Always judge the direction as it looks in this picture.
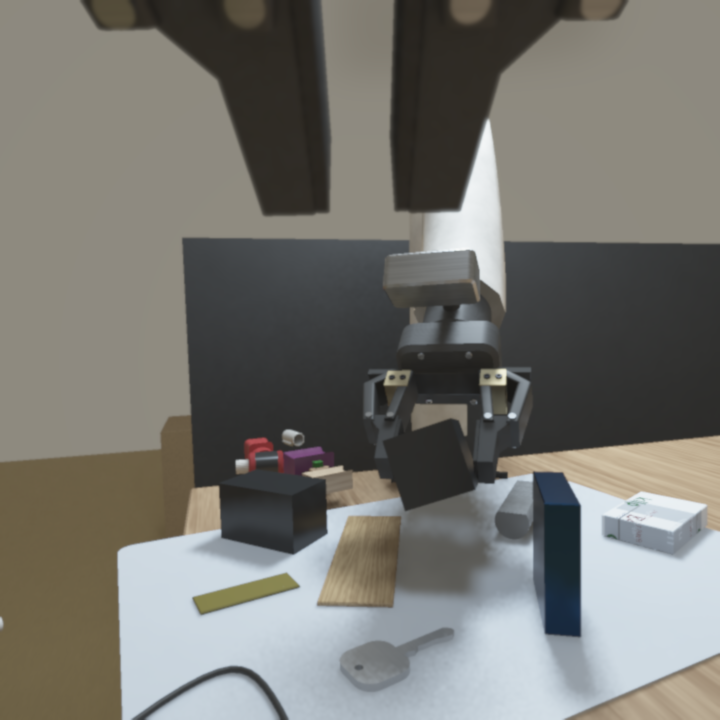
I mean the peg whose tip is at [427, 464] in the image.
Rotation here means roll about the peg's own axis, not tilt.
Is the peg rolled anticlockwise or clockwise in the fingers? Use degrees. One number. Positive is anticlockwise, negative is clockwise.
19
